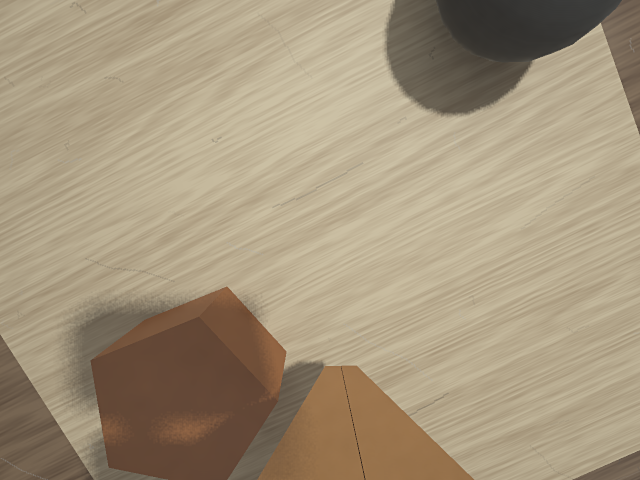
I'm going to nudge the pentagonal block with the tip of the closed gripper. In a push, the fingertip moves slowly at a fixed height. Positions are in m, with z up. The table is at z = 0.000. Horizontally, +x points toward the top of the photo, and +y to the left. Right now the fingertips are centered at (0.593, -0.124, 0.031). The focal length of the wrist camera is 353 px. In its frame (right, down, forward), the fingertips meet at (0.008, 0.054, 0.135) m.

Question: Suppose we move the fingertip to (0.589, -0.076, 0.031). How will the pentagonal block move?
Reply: It slides along with almost no turn.

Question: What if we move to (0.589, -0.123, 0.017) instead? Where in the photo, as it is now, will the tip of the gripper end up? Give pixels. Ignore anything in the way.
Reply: (336, 371)

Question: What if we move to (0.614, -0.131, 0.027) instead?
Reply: (360, 326)

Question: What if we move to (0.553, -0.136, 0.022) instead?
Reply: (367, 459)

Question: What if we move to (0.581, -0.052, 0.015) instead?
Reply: (172, 388)

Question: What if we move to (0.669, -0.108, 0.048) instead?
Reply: (295, 180)
